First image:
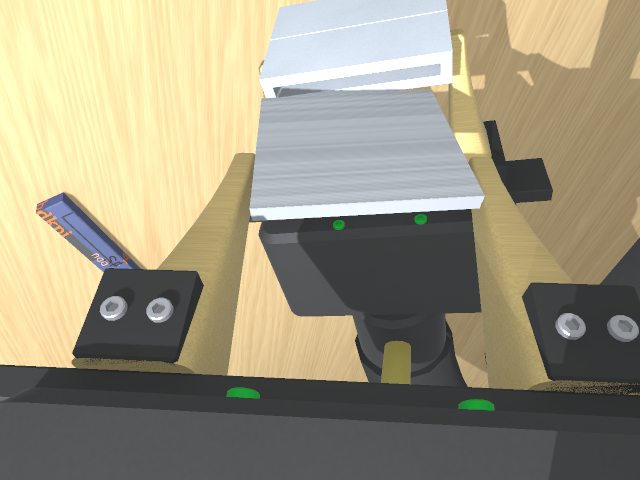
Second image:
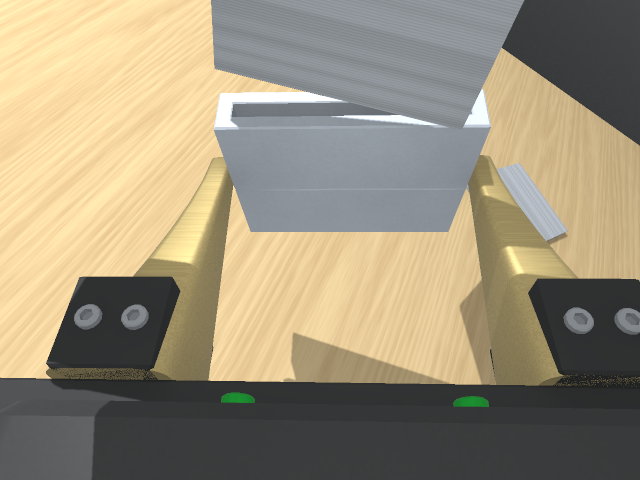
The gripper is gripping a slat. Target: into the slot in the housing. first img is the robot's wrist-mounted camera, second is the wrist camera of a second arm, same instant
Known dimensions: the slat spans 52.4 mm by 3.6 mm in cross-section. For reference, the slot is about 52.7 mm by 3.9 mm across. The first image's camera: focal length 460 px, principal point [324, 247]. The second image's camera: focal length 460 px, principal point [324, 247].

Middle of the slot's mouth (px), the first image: [354, 82]
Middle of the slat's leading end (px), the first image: [346, 99]
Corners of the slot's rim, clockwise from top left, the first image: [272, 88], [440, 64], [440, 75], [276, 98]
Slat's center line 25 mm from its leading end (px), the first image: [354, 140]
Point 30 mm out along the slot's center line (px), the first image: [348, 147]
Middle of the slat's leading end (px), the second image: [339, 95]
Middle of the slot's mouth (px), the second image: [350, 108]
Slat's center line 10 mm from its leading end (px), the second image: [348, 50]
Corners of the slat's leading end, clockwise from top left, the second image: [220, 60], [461, 120], [461, 131], [214, 69]
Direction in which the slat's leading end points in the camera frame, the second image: [-0.14, 0.59, 0.79]
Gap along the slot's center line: 5.6 mm
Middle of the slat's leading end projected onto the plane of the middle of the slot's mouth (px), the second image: [339, 114]
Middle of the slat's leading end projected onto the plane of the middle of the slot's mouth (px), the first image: [347, 88]
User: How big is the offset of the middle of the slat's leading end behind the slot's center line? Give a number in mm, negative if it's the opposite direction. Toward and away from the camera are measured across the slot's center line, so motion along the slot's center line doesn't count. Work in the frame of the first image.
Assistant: 2.4
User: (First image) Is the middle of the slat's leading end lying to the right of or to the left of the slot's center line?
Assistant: Left
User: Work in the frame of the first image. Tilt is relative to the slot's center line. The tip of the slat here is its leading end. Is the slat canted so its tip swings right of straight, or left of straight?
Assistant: Left
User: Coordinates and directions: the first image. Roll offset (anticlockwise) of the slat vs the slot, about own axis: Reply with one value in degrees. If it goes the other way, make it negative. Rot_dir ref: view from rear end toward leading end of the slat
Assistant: -11
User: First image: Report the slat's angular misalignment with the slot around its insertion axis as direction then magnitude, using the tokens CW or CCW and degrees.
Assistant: CW 11
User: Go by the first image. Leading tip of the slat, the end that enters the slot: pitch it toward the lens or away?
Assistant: Toward the lens
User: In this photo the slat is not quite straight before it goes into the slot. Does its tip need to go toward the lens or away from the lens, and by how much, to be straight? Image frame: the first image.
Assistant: Toward the lens, 12°
